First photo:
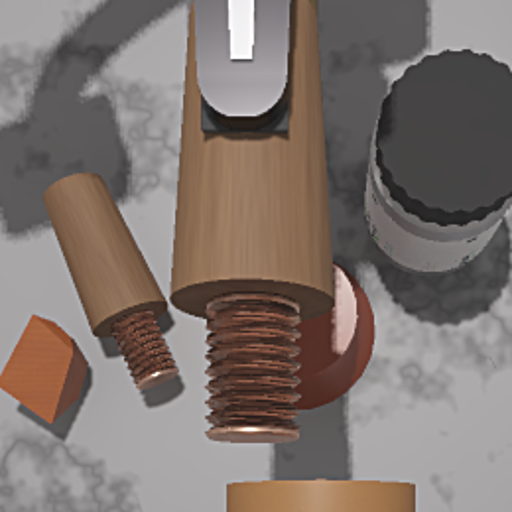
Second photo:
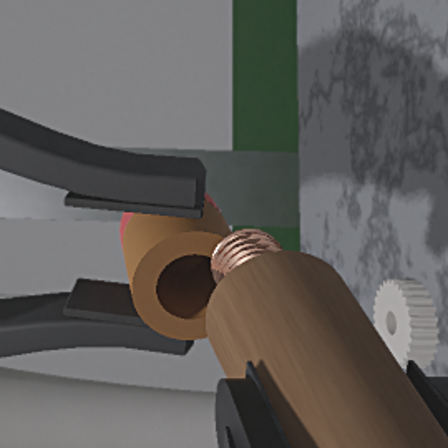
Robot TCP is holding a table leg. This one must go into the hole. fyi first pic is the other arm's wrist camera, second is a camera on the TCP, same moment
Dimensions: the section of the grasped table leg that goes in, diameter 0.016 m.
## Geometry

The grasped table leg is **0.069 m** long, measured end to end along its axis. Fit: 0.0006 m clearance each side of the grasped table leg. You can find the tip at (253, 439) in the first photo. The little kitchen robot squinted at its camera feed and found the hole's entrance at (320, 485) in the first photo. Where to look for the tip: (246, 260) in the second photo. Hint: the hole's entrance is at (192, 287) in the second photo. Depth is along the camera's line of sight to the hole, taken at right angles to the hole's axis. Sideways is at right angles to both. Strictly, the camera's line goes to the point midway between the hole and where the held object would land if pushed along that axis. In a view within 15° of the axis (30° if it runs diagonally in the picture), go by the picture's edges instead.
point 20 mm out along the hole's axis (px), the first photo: (320, 354)
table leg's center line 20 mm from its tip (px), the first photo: (253, 317)
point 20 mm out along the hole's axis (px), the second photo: (211, 336)
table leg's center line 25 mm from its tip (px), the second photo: (282, 324)
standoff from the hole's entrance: 8.0 mm
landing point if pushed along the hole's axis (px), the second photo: (236, 243)
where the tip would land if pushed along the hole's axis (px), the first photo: (252, 487)

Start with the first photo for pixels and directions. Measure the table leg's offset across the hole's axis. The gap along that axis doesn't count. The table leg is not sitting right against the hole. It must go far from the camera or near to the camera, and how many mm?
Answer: Near to the camera, by 9.9 mm.

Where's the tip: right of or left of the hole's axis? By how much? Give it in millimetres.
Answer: 10.7 mm left

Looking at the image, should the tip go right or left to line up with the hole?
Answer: right

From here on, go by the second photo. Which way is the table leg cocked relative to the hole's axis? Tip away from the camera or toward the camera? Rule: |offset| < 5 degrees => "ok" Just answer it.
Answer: ok
